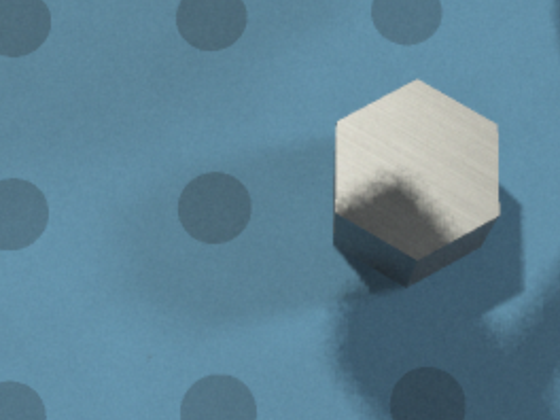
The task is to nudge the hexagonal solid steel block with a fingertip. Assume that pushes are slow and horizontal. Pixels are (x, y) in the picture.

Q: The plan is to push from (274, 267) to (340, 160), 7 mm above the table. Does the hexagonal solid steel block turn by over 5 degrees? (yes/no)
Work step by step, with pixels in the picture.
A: In the picture, it goes mostly up.
The center of mass is at (411, 187). Projected to the push's height, it's at (408, 197).
The push's line passes left of the center of mass.
Pushing up, left of the center of mass, turns it clockwise.
Answer: yes
